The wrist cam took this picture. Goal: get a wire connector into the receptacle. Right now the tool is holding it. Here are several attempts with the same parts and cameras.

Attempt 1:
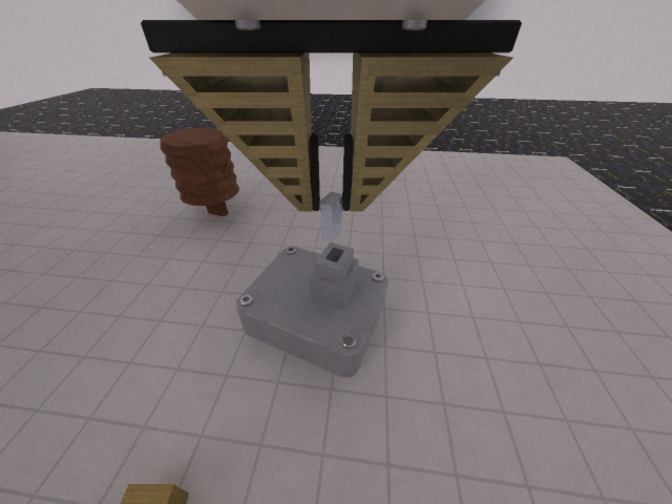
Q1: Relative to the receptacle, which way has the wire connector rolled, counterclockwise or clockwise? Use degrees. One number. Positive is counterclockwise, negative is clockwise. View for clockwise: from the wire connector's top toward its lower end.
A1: -4

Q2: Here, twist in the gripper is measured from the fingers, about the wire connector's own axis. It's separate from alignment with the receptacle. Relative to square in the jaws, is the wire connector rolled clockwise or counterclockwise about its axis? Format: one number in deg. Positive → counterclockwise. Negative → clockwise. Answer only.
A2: -29

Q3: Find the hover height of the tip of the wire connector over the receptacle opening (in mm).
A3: 9.3 mm

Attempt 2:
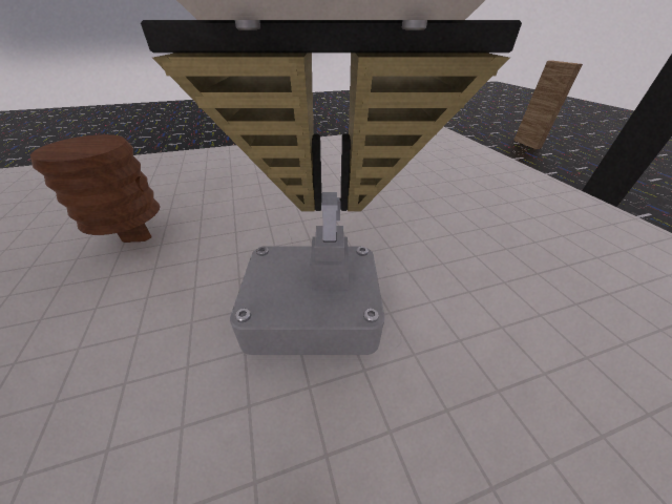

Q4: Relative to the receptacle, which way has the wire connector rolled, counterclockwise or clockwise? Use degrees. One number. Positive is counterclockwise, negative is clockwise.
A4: 0

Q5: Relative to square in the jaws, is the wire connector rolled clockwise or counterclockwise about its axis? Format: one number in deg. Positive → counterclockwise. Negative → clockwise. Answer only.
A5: 0

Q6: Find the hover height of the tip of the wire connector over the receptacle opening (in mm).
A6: 0.2 mm

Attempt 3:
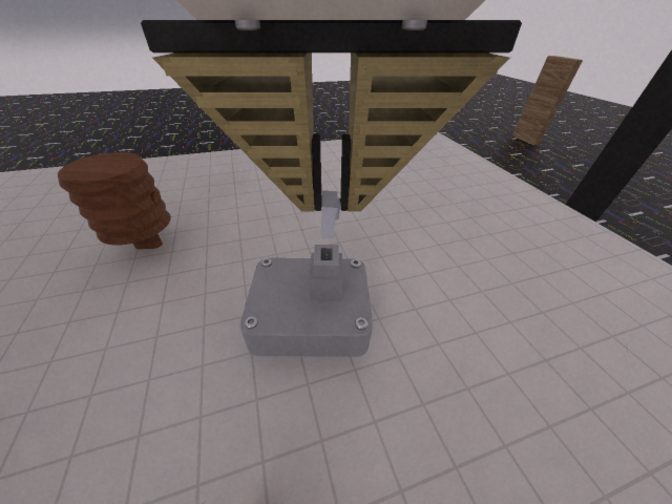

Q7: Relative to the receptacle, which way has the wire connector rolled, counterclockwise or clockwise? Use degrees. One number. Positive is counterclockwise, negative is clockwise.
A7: 0

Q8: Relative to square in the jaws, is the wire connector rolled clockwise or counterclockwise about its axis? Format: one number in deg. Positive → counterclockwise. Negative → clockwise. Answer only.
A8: 0

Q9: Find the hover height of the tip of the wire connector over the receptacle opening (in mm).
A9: 16.7 mm

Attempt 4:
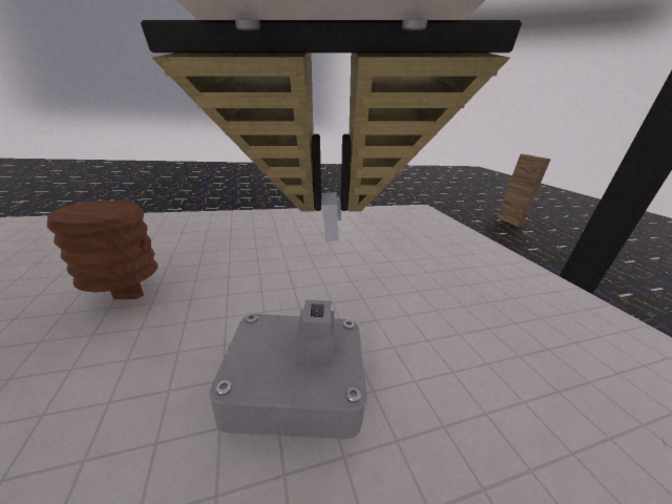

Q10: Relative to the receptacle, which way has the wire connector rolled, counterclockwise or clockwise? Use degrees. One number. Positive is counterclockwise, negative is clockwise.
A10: 1

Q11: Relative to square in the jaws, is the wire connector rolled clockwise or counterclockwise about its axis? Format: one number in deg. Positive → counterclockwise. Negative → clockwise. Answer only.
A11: 0

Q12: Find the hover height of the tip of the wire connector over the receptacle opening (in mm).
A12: 30.1 mm

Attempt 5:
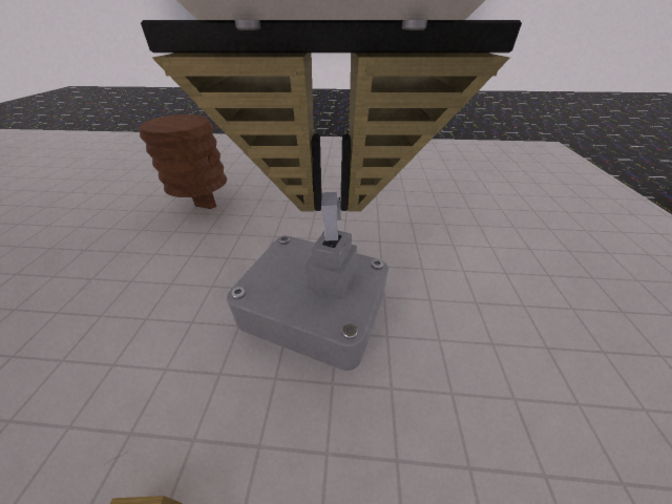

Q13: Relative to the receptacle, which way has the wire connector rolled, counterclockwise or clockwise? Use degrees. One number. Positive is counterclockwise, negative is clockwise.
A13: 22

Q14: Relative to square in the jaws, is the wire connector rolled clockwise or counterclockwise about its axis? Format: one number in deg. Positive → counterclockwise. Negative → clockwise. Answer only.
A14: 0

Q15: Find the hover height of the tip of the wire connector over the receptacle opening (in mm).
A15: 0.3 mm

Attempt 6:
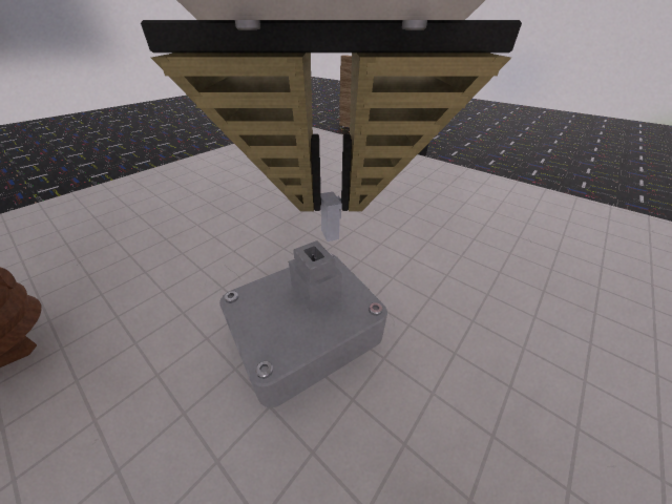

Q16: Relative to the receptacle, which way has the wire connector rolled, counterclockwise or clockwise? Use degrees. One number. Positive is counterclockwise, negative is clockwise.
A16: -14

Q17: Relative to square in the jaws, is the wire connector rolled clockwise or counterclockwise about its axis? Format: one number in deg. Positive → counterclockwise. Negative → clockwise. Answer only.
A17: 18

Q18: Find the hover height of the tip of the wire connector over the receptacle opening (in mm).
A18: 5.8 mm

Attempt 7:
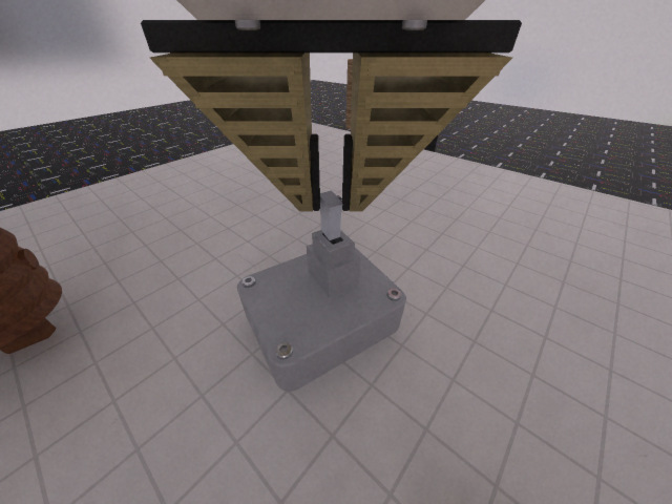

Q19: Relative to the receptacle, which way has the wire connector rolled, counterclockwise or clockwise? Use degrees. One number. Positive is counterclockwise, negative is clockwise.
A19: -4

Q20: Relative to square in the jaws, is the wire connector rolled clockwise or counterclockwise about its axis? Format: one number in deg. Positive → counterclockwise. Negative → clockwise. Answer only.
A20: 27

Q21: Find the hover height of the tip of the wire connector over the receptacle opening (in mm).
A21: 0.6 mm

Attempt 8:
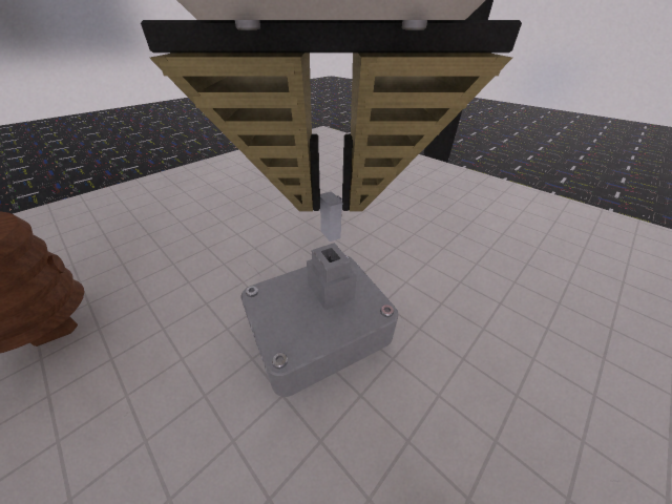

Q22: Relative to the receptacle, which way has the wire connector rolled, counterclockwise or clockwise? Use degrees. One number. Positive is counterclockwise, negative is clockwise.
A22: 0

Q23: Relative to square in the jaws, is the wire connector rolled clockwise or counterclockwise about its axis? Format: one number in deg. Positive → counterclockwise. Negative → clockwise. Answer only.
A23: 28

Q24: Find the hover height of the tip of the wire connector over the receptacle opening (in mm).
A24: 10.3 mm
